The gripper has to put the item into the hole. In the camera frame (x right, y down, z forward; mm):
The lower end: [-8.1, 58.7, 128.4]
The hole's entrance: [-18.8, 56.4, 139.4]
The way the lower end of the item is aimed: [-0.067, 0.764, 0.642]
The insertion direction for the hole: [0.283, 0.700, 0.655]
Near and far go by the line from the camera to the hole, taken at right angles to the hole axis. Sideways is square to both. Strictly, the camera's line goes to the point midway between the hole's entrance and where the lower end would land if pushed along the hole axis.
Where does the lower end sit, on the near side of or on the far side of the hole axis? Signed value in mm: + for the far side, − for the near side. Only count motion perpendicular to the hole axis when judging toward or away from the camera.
-15.1
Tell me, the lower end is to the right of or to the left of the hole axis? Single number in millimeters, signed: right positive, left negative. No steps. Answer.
+2.7
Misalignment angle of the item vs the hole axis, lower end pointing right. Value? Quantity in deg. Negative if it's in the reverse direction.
-17
